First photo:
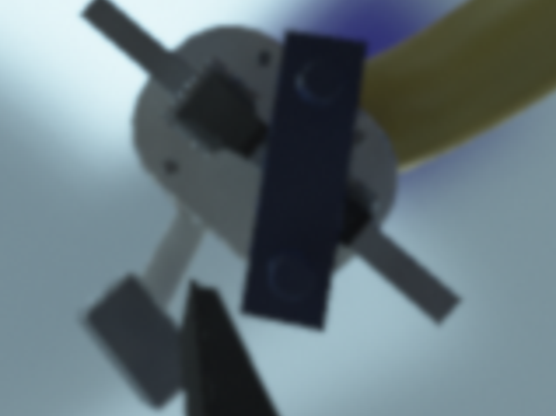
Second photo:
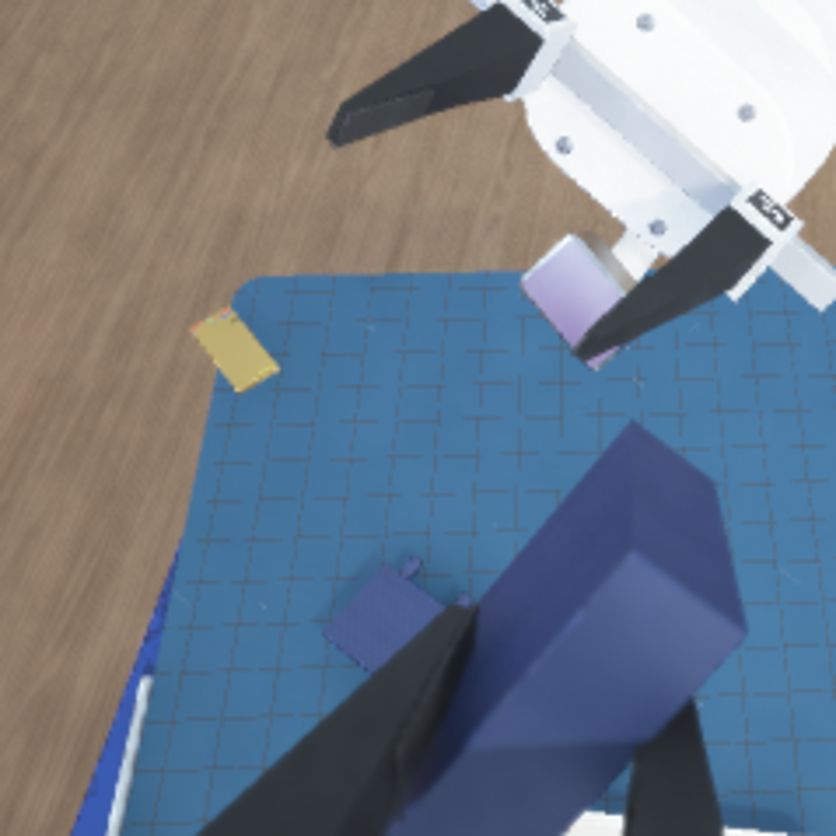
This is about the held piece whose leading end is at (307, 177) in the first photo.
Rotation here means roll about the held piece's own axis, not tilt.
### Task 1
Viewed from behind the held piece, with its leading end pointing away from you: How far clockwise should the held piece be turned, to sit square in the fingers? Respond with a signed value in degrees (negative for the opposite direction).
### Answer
-31.0
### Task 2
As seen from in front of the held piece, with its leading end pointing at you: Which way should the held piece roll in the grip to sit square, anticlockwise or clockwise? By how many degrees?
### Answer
Clockwise, 31.0 deg
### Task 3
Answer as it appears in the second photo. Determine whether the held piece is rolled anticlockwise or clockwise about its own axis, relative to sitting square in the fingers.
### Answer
Clockwise
